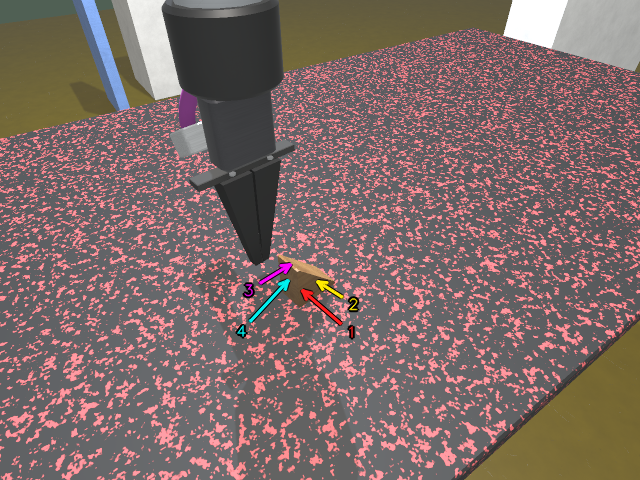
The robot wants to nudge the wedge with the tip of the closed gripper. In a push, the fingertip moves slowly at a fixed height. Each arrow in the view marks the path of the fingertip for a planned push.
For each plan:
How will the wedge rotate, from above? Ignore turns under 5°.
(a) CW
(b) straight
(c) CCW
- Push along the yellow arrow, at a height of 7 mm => c
